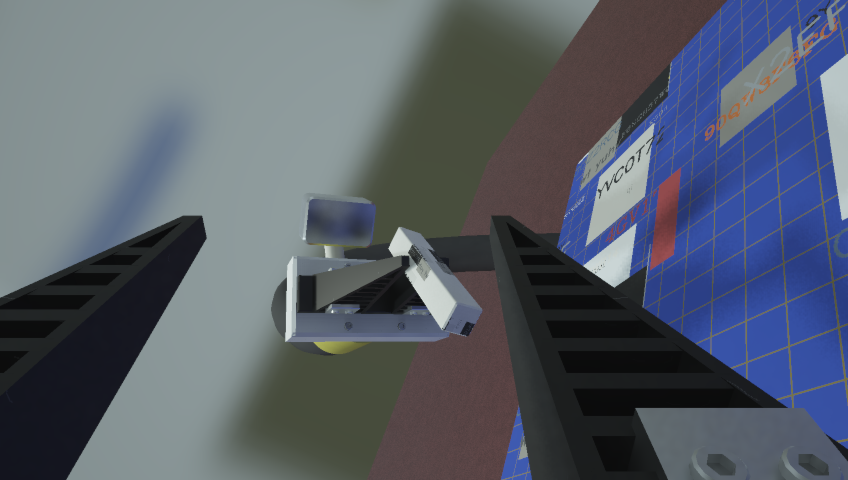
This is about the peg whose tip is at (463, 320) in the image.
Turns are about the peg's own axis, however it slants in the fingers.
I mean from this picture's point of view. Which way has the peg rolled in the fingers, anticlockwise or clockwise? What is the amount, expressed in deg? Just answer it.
Clockwise, 15°

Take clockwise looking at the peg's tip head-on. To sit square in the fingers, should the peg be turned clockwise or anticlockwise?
Anticlockwise
